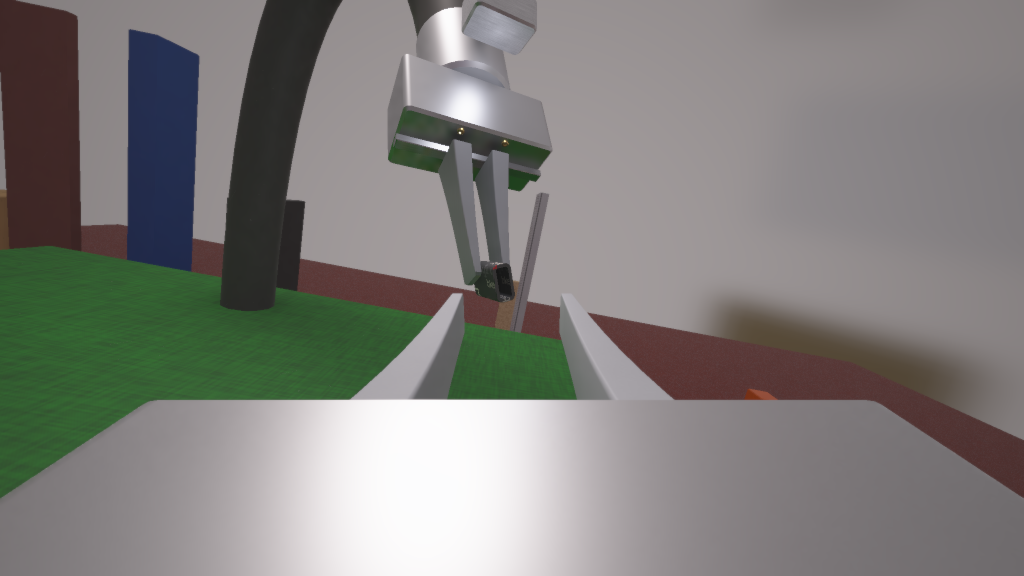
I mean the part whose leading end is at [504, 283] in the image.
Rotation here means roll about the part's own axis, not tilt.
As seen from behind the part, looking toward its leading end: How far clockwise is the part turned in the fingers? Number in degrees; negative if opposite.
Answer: 17
